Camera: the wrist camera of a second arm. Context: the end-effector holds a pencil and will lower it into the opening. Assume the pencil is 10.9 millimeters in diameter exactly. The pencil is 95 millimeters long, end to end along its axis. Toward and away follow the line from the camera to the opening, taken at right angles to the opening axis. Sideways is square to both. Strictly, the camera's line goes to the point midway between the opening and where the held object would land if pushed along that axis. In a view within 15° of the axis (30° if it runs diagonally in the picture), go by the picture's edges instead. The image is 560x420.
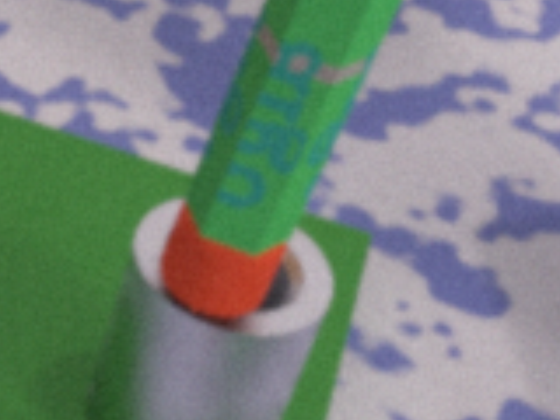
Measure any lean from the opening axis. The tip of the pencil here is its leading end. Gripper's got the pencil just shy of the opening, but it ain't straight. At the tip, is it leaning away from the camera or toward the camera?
Toward
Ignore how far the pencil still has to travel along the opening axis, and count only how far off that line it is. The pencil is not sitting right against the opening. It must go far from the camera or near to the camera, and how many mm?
Far from the camera, by 6 mm.
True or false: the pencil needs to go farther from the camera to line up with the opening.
True
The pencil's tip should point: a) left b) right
b
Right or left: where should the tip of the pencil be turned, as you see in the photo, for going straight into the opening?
right
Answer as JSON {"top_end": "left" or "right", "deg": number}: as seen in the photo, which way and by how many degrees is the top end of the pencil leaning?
{"top_end": "right", "deg": 3}
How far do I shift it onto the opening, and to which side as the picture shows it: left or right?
2 mm to the right
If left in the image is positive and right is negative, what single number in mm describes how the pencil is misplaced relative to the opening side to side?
+2 mm
